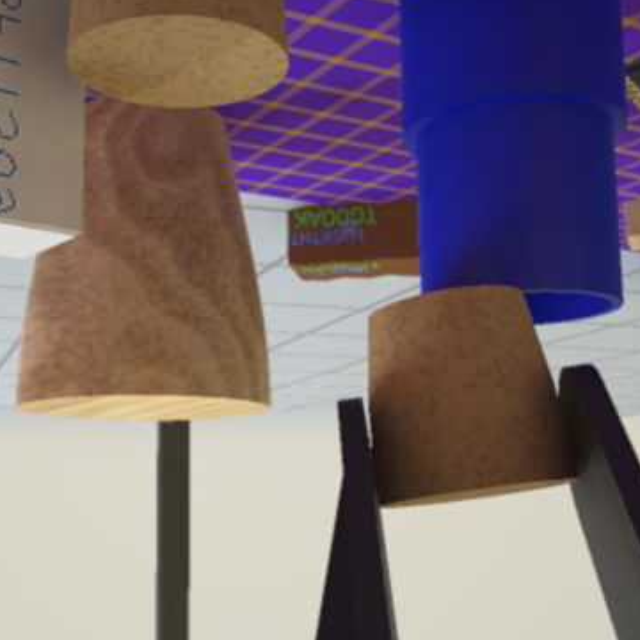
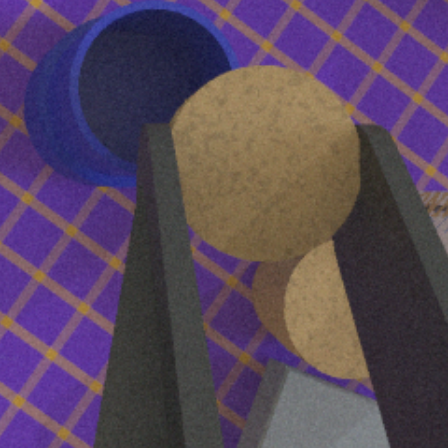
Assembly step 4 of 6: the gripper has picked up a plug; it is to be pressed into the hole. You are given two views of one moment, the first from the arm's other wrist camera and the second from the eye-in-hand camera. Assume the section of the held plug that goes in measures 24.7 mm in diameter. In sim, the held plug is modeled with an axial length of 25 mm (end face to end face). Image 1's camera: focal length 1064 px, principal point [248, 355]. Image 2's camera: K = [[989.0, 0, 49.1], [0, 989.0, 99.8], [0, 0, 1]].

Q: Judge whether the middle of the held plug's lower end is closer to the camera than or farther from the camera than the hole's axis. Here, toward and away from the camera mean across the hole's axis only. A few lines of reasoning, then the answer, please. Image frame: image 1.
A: Image 1: leading end at [444, 307], hole at [520, 310]
Image 2: leading end at [228, 159], hole at [157, 87]
Let g be the gap along the axis, d the offset away from image 1's camera, and s the offset to the right in image 1
s ≈ -10.3 mm
In image 1 it looks -0.8 mm out along the axis: 0.98 g + 0.18 d + 0.01 s = -0.8
In image 2 it looks 14.5 mm across the axis (down is positive): -0.96 d - 0.27 s = 14.5
Solving: g = 1.5 mm, d = -12.2 mm
So: Closer
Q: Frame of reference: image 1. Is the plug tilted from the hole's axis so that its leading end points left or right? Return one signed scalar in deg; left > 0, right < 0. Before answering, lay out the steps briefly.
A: Leading end at [444, 307]
20 mm back along its center line: [469, 453]
If it were straight, that would be at [449, 455]
The difference has a component of 19.9 px right
At about 7.69 px/mm, that's 19.9 / 7.69 = 2.6 mm
Its rear end leans asin(2.6 / 20) = 7° that way, so its leading end points left
So: +7
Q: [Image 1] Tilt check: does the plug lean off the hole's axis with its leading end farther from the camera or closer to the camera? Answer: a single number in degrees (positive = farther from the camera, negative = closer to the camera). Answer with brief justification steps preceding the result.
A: If it were straight, the plug would be seen about 79° from end-on
It's seen about 77° from end-on
Its rear end leans 79 - 77 = 2° closer to the camera, so its leading end points farther from the camera
So: +2
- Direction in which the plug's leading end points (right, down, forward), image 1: [-0.13, -0.97, 0.20]
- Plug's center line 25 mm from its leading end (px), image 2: [263, 163]
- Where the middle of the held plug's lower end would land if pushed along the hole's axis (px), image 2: [226, 159]
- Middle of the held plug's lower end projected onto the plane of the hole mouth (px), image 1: [444, 297]
